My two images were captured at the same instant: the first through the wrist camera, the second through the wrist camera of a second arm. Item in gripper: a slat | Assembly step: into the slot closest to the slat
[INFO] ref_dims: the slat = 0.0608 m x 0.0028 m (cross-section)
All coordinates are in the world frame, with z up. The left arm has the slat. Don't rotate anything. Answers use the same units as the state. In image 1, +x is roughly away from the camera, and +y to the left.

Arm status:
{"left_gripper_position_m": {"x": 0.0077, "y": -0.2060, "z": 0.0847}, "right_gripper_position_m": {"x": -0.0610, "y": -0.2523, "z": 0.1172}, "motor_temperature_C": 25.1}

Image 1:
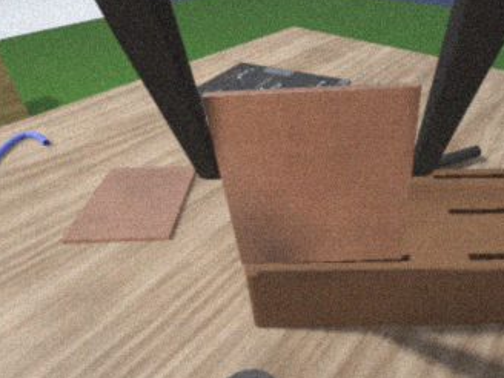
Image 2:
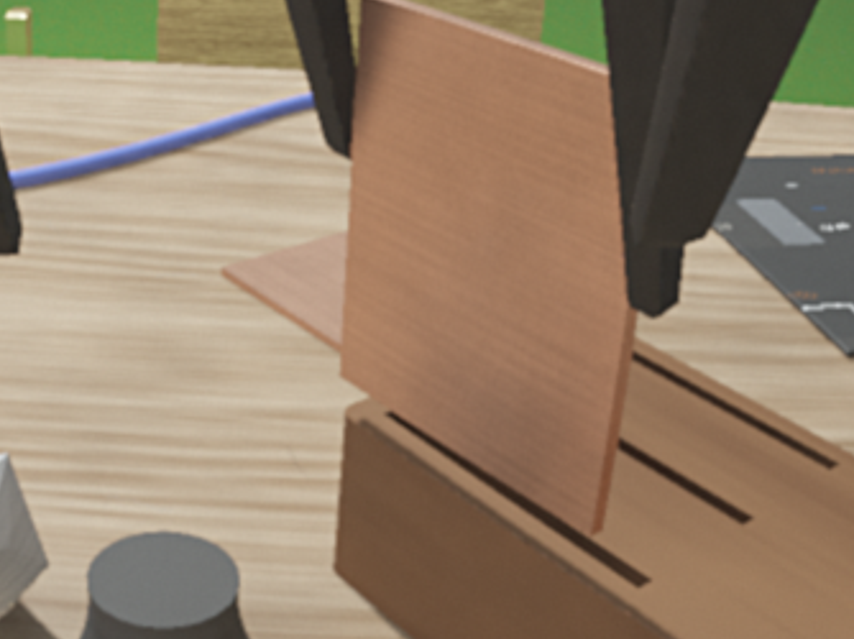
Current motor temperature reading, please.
25.1 C

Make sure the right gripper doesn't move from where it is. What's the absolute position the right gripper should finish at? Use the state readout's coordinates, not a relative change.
{"x": -0.0610, "y": -0.2523, "z": 0.1172}
